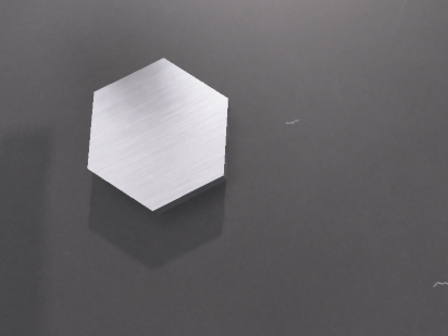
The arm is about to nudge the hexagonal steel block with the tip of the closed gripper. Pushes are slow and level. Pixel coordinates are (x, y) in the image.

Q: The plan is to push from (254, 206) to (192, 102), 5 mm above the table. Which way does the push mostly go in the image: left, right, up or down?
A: up

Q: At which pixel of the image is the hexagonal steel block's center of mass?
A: (161, 137)

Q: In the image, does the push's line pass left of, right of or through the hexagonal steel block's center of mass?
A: Right of it

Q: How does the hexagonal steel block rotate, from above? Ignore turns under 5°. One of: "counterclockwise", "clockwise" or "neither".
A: counterclockwise
